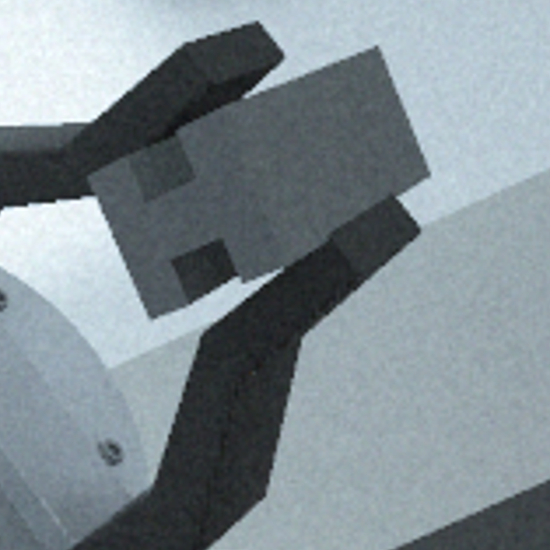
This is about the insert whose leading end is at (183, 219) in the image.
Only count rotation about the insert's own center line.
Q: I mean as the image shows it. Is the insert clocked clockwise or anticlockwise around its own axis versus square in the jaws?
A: clockwise

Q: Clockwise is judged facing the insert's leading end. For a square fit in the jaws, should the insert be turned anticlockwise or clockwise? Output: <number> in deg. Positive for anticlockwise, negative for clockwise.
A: 15
